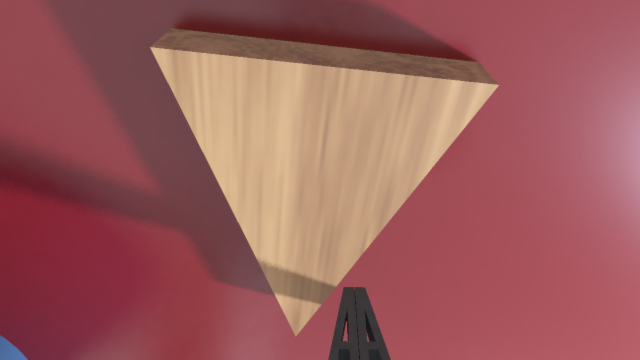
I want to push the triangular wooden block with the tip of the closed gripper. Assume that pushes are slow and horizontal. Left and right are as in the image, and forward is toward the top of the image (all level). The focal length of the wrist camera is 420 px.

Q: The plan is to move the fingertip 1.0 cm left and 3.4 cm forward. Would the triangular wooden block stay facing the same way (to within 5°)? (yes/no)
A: no
